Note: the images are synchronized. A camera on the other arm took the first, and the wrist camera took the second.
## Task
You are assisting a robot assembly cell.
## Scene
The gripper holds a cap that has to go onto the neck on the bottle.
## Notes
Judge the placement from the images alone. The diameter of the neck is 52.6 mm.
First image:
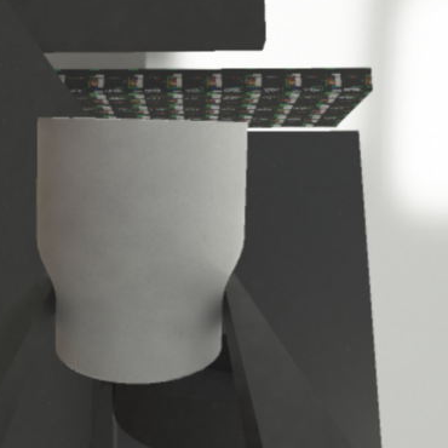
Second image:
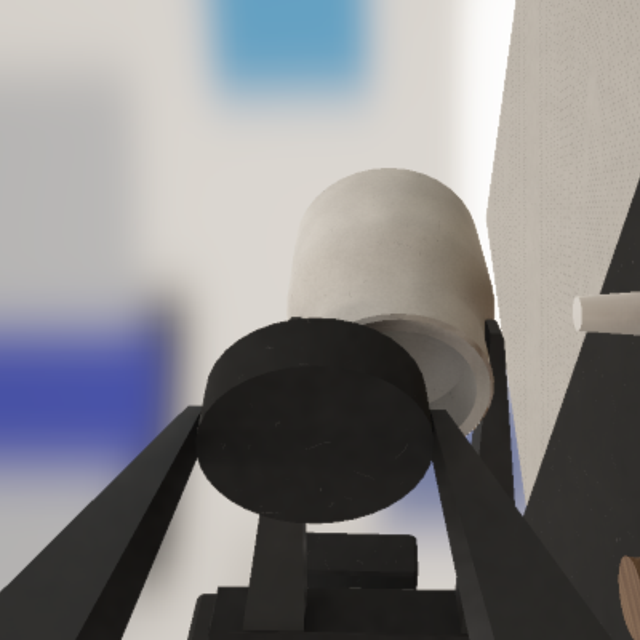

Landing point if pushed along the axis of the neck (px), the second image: (317, 385)
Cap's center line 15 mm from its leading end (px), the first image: (200, 405)
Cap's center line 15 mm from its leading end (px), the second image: (315, 447)
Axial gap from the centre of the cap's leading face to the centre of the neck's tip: 6 mm
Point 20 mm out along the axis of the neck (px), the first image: (137, 405)
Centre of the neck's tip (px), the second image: (395, 394)
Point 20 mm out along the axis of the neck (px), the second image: (399, 452)
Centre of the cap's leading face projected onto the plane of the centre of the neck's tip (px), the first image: (203, 342)
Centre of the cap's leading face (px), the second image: (316, 401)
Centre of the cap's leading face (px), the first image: (202, 359)
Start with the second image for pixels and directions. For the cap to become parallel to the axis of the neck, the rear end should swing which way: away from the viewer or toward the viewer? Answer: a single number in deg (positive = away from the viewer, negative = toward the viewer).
-3
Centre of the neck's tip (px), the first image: (139, 344)
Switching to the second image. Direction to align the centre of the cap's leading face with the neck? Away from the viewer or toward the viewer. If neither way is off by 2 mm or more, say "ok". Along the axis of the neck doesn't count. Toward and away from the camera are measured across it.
Away
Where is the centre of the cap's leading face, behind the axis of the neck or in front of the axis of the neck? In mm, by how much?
In front, 3 mm
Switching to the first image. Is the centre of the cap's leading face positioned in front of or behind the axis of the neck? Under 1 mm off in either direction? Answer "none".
Behind
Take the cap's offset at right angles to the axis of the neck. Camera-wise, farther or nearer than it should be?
Farther
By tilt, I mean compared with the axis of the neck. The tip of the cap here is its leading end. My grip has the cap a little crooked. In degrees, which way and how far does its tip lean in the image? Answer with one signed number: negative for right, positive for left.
-2°
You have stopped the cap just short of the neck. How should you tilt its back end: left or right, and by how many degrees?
Right, 2°
